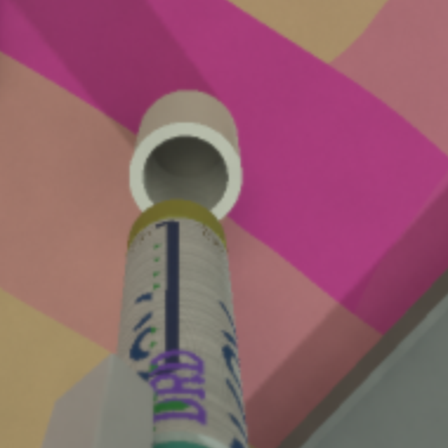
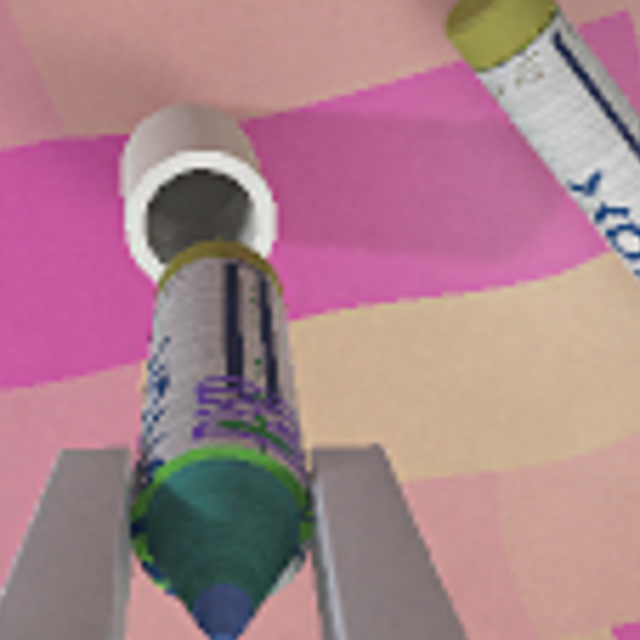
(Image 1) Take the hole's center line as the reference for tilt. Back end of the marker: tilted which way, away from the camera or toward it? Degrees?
Away from the camera, 4°
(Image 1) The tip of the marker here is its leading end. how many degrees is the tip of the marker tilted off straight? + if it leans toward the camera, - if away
+4°
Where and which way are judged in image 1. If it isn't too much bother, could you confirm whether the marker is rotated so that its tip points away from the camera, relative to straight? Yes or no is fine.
No
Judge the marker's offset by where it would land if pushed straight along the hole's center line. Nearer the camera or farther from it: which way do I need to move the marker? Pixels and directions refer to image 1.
Nearer the camera.
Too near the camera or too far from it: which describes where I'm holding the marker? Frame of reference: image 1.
Too far from it.
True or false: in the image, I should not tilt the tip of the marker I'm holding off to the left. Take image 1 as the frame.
True
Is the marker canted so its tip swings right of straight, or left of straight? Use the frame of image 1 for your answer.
Left
